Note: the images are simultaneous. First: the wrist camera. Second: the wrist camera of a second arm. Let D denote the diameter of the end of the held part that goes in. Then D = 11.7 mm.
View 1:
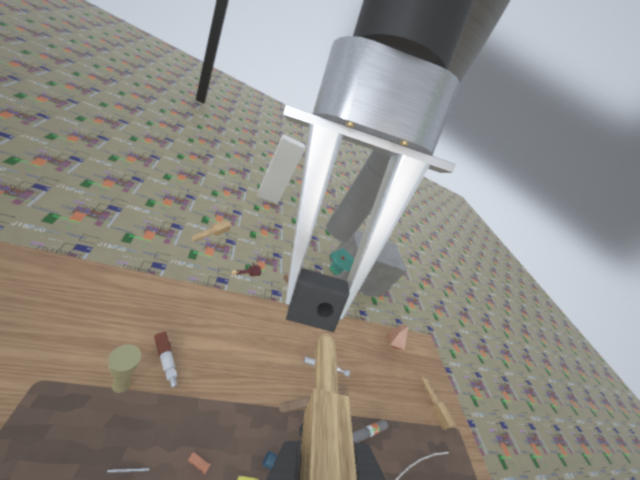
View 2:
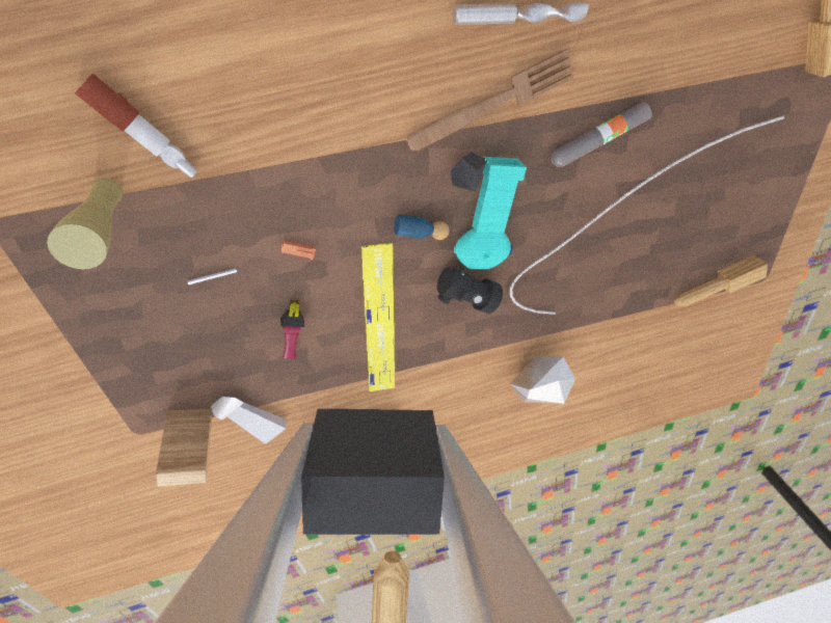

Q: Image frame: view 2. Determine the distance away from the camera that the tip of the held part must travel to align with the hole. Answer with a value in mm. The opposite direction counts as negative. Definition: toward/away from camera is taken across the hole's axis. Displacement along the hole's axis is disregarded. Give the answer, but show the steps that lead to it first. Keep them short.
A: View 2: leading end at (392, 557), hole at (391, 500)
View 1: leading end at (325, 336), hole at (325, 310)
Let g be the gap along the axis, d the offset away from view 2's camera, and s the offset to the right in view 2
s ≈ 1.1 mm
In view 2 it looks 16.9 mm out along the axis: 0.77 g - 0.63 d = 16.9
In view 1 it looks 16.0 mm out along the axis: 0.56 g + 0.8 d + 0.22 s = 16.0
Solving: g = 24.2 mm, d = 2.8 mm
=> -2.8

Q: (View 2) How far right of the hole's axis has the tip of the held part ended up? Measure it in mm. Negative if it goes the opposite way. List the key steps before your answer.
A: Leading end at (392, 557), hole at (391, 500)
Gap along the axis ≈ 24.1 mm
Pushed straight in, it lands at (395, 494)
Its miss has a component of 3.8 px right
Scale that way ≈ 3.31 px/mm
Offset = 3.8 / 3.31 = 1.1 mm
=> 1.1

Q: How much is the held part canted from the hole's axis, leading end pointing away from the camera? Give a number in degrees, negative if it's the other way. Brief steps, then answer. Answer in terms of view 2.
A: Leading end at (392, 557)
20 mm back along its center line: (389, 604)
If it were straight, that would be at (390, 604)
The difference has a component of 0.6 px closer to the camera
At about 2.59 px/mm, that's 0.6 / 2.59 = 0.2 mm
Its back end leans asin(0.2 / 20) = 1° that way, so its leading end points farther from the camera
=> 1

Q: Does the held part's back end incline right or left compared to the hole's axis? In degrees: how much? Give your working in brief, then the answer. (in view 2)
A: Leading end at (392, 557)
20 mm back along its center line: (389, 604)
If it were straight, that would be at (390, 604)
The difference has a component of 0.5 px left
At about 3.01 px/mm, that's 0.5 / 3.01 = 0.2 mm
Its back end leans asin(0.2 / 20) = 1° that way, so its leading end points right
=> 1 degree left

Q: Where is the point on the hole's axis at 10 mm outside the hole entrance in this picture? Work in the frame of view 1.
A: (325, 318)

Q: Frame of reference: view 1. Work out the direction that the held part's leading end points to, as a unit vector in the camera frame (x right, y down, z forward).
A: [0.01, -0.33, 0.94]

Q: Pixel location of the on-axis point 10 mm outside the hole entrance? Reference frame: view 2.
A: (390, 527)

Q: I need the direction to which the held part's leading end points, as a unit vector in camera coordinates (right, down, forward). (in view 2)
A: [0.06, -0.95, -0.32]

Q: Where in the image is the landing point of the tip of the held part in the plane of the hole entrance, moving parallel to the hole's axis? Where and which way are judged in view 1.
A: (325, 313)
